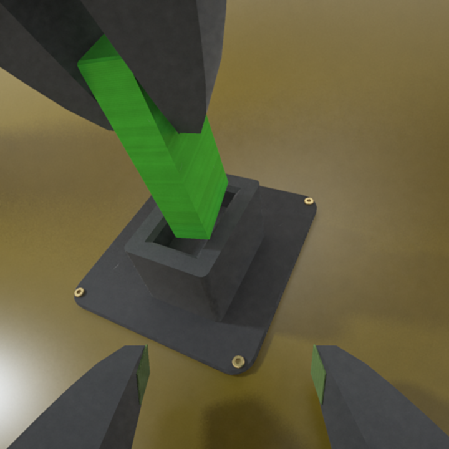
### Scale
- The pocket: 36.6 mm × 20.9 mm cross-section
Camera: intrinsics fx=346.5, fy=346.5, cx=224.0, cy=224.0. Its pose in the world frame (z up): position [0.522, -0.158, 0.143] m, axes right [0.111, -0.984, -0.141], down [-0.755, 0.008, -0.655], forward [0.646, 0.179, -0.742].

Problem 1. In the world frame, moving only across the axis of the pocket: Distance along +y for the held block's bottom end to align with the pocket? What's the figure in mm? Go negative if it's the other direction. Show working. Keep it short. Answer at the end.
Move right ≈ -3.9 mm, along [0.35, -0.94, 0.00]
Move to the far side ≈ 5.9 mm, along [0.94, 0.35, 0.00]
y: -3.9 × -0.94 + 5.9 × 0.35 = 5.7 mm
Answer: 5.7
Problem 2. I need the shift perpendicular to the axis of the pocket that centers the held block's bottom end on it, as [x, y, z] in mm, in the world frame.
[4.1, 5.7, 0.0]
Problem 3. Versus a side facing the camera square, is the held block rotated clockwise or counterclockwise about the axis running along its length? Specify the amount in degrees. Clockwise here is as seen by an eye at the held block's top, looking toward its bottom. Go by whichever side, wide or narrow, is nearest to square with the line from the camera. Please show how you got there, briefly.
Across its bottom, its midline runs from (189, 209) to (218, 210)
Square to the camera, that would run from (189, 215) to (218, 203)
So it's rolled about 34° clockwise
Answer: 34° clockwise
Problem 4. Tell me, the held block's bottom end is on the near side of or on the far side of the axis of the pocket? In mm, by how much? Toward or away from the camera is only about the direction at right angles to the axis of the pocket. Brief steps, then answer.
Bottom at (203, 209), pocket at (195, 213)
Gap along the axis ≈ 6.7 mm
Pushed straight in, it lands at (206, 220)
Its miss has a component of 10.1 px to the near side
Scale that way ≈ 1.73 px/mm
Offset = 10.1 / 1.73 = 5.8 mm
Answer: 5.8 mm to the near side
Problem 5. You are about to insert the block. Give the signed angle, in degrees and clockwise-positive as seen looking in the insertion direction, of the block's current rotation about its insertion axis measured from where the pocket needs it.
-11°
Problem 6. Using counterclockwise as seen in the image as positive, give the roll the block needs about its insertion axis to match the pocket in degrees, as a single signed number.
-11
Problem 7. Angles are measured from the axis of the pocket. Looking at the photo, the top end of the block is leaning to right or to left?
left
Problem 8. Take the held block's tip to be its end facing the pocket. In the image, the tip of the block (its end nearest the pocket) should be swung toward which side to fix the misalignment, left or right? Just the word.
left
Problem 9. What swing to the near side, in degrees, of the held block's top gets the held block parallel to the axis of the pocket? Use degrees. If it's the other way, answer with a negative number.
0
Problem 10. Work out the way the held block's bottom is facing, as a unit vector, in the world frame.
[0.04, -0.09, -0.99]
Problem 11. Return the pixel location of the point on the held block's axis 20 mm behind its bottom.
(187, 172)
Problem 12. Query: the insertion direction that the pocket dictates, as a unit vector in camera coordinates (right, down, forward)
[0.14, 0.66, 0.74]
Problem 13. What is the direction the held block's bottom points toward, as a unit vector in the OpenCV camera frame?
[0.24, 0.62, 0.75]
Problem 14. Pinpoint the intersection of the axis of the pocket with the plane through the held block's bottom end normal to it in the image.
(191, 202)
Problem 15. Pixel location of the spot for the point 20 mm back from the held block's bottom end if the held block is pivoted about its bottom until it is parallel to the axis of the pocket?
(193, 170)
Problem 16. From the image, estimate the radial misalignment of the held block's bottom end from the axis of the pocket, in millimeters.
7.0
